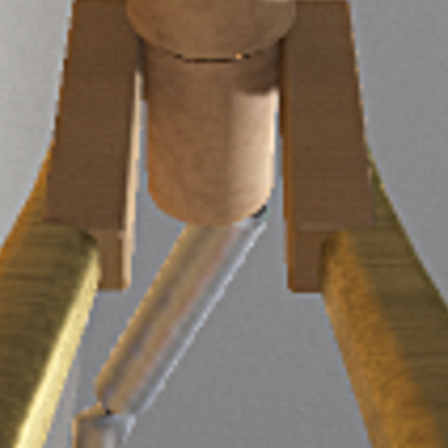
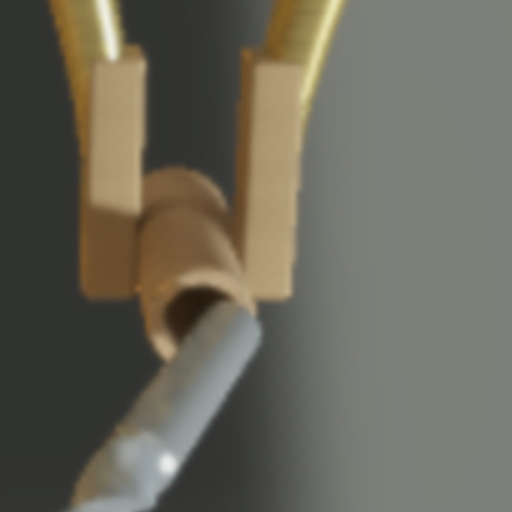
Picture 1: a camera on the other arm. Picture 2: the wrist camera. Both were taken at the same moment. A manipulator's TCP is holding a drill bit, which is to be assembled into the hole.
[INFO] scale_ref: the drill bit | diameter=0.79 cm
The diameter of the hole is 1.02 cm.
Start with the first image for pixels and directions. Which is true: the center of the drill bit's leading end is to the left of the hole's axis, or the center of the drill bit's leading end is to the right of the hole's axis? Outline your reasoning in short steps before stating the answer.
Leading end at [240, 198], hole at [209, 184]
Gap along the axis ≈ 2.3 mm
Pushed straight in, it lands at [241, 184]
Its miss has a component of 31.7 px to the right
Scale that way ≈ 8.85 px/mm
Offset = 31.7 / 8.85 = 3.6 mm
Answer: right

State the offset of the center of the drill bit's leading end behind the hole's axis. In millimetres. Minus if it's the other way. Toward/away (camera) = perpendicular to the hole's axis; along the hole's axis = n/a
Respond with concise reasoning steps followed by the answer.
The first image: leading end at [240, 198], hole at [209, 184]
The second image: leading end at [231, 328], hole at [201, 321]
Let g be the gap along the axis, d the offset away from the first image's camera, and s the offset to the right in the first image
s ≈ 3.6 mm
In the first image it looks 1.6 mm out along the axis: 0.7 g - 0.71 d + 0.01 s = 1.6
In the second image it looks 1.9 mm out along the axis: 0.4 g + 0.88 d + 0.27 s = 1.9
Solving: g = 2.3 mm, d = 0.0 mm
Answer: 0.0

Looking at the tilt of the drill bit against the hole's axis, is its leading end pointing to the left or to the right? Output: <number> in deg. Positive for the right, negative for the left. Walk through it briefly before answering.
Leading end at [240, 198]
50 mm back along its center line: [101, 426]
If it were straight, that would be at [233, 437]
The difference has a component of 131.4 px to the left
At about 7.25 px/mm, that's 131.4 / 7.25 = 18.1 mm
Its rear end leans asin(18.1 / 50) = 21° that way, so its leading end points to the right
Answer: 21
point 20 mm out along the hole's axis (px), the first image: [208, 295]
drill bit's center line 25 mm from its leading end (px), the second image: [178, 404]
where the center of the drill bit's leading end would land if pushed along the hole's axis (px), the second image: [229, 321]

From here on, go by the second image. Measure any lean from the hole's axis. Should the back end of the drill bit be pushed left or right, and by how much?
Right, 20°

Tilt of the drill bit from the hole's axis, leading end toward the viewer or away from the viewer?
away

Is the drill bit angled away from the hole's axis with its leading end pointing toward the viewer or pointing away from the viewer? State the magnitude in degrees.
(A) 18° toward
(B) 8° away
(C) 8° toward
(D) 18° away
B
